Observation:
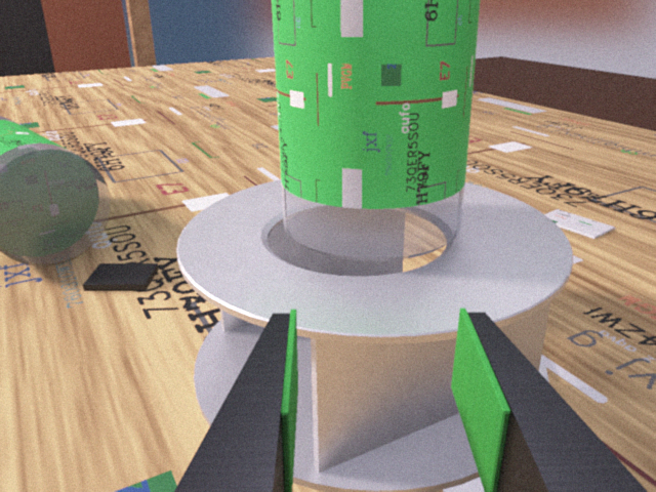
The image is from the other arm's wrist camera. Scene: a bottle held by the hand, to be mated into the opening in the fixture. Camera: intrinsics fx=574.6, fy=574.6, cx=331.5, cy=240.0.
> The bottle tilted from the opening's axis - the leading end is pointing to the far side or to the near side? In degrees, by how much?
1° to the near side
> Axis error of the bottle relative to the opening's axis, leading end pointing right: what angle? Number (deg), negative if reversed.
0
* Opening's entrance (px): [356, 231]
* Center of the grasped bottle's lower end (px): [371, 225]
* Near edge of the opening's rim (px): [354, 273]
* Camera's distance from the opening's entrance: 19.8 cm
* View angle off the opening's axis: 66°
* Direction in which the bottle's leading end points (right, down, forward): [0.01, 0.92, 0.40]
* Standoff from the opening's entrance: 0.17 cm
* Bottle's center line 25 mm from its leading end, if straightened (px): [373, 155]
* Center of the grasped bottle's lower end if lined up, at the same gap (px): [356, 226]
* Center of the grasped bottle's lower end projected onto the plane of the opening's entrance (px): [371, 230]
